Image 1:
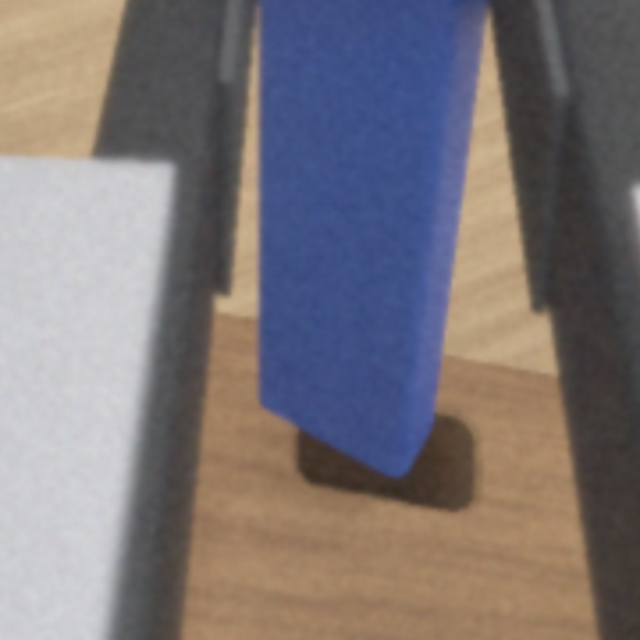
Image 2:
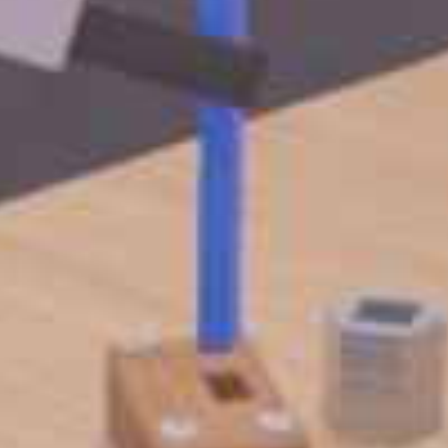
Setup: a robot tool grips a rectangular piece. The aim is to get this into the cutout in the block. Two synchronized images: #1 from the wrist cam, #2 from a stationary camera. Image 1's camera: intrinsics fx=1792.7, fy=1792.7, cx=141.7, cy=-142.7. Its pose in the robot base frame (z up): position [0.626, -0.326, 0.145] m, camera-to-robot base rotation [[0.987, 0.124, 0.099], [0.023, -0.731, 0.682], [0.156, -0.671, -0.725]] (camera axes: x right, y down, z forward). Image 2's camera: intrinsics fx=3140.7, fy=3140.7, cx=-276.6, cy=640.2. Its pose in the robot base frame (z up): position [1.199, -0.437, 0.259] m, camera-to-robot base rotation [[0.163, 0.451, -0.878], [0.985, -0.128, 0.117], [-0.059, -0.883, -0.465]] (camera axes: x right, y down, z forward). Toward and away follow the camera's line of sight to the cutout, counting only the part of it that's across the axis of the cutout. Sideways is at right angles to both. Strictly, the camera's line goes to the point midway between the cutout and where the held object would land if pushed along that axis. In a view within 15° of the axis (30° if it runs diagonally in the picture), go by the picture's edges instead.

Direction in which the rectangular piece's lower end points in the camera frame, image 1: [0.05, 0.72, 0.69]
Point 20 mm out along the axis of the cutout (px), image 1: [461, 324]
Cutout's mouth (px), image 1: [388, 448]
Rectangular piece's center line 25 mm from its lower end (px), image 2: [220, 218]

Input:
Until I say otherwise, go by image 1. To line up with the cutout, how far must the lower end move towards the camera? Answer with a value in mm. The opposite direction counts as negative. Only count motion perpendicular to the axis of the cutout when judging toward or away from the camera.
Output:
-3

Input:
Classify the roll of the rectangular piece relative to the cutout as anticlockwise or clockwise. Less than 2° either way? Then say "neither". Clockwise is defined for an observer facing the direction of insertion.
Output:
Clockwise

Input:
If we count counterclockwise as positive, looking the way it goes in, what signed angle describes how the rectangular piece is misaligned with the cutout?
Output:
-26°

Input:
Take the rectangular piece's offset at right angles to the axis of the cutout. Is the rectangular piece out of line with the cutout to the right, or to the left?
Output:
left

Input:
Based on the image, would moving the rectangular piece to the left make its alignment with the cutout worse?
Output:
Yes
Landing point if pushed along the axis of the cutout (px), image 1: [326, 446]
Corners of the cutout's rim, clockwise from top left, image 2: [201, 373], [241, 370], [257, 398], [216, 402]
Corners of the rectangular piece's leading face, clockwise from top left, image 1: [294, 349], [430, 420], [398, 478], [259, 403]
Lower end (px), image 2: [220, 348]
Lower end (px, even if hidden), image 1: [344, 412]
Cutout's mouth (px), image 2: [228, 386]

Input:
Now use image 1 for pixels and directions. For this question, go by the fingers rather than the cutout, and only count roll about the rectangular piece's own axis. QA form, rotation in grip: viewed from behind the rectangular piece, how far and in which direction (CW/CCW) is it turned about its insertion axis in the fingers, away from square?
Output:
27° CW

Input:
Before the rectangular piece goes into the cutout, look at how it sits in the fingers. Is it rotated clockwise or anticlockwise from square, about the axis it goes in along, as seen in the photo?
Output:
It's rotated clockwise from square.
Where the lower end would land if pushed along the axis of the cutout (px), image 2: [219, 376]

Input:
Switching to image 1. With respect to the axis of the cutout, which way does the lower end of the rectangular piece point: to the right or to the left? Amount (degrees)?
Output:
12° right

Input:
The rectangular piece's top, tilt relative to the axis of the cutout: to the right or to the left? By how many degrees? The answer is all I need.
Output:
12° left
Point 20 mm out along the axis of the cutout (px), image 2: [230, 288]

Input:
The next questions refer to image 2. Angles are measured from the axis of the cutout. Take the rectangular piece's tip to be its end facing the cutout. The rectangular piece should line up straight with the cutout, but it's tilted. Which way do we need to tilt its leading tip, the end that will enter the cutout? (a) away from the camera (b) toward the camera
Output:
a
